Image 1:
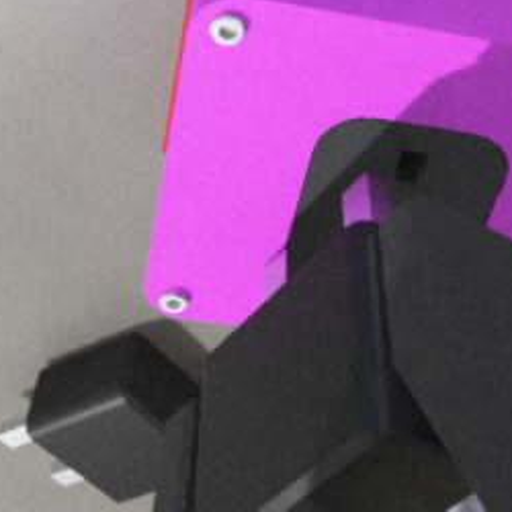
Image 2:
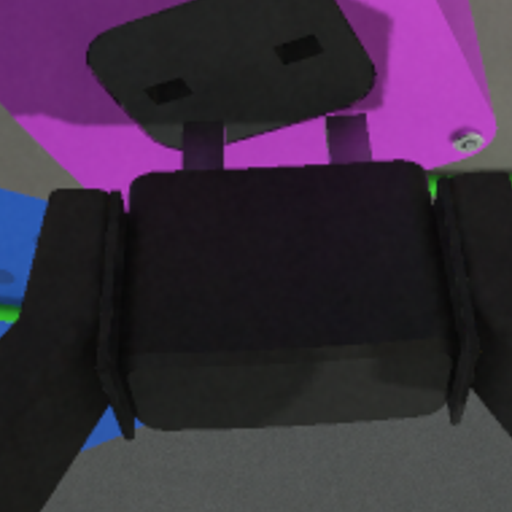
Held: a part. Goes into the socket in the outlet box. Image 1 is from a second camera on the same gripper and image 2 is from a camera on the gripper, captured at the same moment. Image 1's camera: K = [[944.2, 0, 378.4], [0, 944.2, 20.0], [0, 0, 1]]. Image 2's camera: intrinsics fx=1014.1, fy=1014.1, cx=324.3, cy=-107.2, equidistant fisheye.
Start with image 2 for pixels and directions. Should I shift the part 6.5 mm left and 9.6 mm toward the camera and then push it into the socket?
Not yet. Swing the part's tail end 4 deg away from the camera, pivoting on its leading end. Twist it 23 deg counterclockwise, as seen from its tail end. Then make that move, and push it straight in.
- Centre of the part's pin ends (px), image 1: [322, 224]
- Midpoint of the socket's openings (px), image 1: [392, 215]
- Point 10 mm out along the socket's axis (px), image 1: [396, 262]
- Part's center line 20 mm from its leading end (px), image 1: [329, 332]
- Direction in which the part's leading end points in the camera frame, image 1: [-0.09, -0.61, 0.78]
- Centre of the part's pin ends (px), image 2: [274, 124]
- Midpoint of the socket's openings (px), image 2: [232, 71]
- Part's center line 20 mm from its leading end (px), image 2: [280, 226]
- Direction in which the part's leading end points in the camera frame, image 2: [-0.08, -0.56, 0.82]
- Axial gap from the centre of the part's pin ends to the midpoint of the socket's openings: 2.7 mm
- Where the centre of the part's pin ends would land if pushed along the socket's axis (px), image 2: [274, 111]
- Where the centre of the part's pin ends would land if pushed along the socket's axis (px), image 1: [323, 212]

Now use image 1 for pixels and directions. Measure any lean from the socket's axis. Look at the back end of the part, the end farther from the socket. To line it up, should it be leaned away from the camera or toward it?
Toward it

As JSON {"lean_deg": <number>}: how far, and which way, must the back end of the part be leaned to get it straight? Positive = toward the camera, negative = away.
{"lean_deg": 4}
